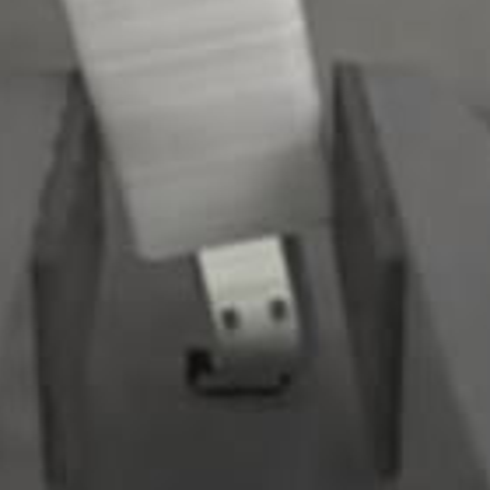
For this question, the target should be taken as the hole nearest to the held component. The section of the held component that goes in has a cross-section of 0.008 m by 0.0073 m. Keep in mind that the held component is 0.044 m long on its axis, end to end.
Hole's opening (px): (238, 371)
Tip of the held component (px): (267, 353)
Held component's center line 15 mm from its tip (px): (226, 176)
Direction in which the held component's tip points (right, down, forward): [0.21, 0.88, 0.44]
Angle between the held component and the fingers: 86°
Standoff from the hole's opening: 0.3 cm
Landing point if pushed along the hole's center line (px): (268, 392)
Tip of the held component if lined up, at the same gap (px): (238, 333)
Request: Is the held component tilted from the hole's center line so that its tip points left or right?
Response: Right
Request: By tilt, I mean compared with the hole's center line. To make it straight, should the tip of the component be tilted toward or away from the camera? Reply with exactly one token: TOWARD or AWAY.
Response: TOWARD
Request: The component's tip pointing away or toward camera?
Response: away
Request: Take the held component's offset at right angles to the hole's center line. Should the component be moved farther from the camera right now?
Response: Yes
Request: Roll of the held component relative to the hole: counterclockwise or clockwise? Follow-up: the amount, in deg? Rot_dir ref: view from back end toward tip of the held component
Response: 1° counterclockwise
